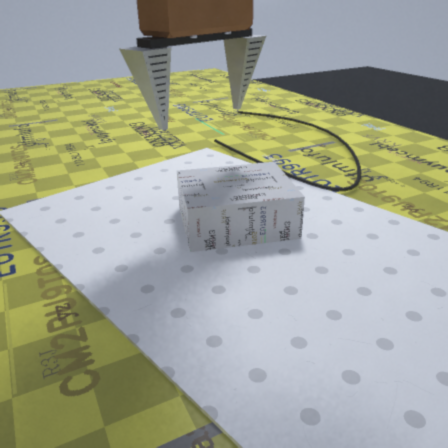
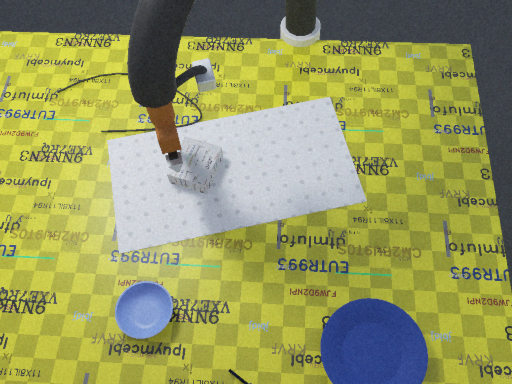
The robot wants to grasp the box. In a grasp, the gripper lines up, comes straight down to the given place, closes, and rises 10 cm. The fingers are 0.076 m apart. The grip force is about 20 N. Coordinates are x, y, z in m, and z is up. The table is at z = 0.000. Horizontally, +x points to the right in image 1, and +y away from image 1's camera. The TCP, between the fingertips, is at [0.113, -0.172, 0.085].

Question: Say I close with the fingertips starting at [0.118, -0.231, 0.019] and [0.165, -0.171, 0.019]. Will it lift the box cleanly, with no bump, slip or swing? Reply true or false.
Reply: false
